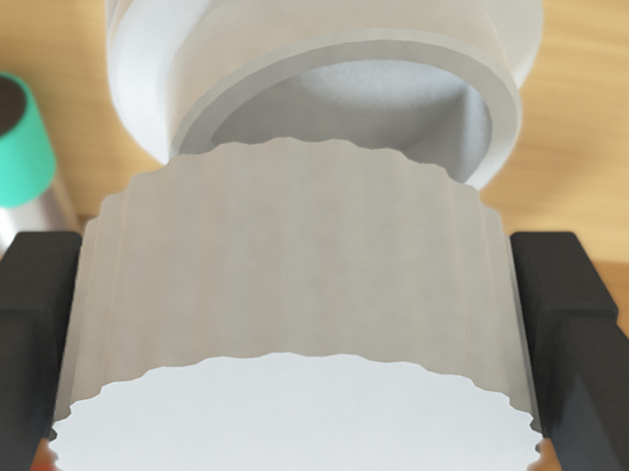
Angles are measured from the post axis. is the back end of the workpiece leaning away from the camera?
no

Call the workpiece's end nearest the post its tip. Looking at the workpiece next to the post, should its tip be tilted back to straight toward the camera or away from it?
Its tip should be tilted back toward the camera.

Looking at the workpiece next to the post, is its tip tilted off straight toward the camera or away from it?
Its tip is tilted off away from the camera.

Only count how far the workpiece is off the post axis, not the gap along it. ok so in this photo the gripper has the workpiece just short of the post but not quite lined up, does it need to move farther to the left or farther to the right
farther to the right

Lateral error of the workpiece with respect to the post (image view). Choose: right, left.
Left

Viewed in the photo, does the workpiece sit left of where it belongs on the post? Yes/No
Yes

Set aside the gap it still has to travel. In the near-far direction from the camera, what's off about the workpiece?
It's too far from the camera.

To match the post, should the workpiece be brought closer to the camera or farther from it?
Closer

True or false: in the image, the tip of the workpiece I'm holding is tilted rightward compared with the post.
True
